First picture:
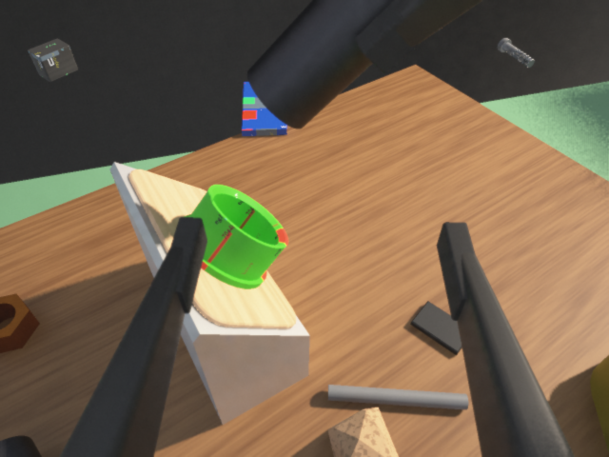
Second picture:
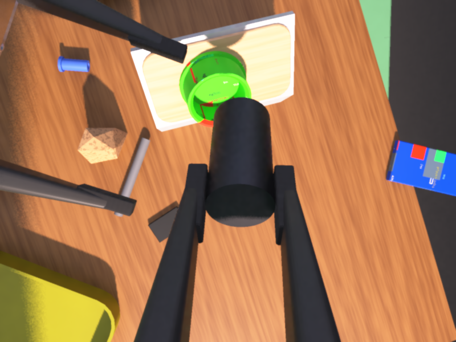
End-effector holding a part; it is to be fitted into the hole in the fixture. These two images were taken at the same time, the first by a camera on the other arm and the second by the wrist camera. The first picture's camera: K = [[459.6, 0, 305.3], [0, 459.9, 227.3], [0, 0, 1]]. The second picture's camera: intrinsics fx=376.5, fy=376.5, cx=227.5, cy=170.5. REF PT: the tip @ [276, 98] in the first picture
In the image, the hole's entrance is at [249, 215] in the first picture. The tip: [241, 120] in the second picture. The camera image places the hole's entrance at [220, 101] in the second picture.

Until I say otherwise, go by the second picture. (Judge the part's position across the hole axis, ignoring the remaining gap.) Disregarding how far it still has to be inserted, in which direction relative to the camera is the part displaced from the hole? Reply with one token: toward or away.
toward
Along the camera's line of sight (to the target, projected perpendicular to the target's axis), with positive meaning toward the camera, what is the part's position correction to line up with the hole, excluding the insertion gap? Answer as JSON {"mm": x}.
{"mm": -22}
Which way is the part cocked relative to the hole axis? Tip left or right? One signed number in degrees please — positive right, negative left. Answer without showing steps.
15
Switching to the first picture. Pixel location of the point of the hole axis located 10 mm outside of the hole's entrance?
[263, 197]
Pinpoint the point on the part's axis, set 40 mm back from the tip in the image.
[361, 14]
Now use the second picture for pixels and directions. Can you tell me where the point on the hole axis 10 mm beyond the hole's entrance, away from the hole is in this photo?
[223, 111]
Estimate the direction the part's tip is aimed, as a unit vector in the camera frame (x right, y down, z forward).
[0.04, -0.73, 0.68]
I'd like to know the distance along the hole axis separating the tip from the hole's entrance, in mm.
47 mm
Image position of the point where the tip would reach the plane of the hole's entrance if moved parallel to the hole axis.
[220, 69]
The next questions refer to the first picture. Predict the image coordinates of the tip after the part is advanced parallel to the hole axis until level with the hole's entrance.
[205, 198]
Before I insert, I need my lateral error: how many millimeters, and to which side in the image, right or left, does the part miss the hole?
18 mm, left
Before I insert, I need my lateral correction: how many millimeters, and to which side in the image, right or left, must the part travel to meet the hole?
18 mm, right
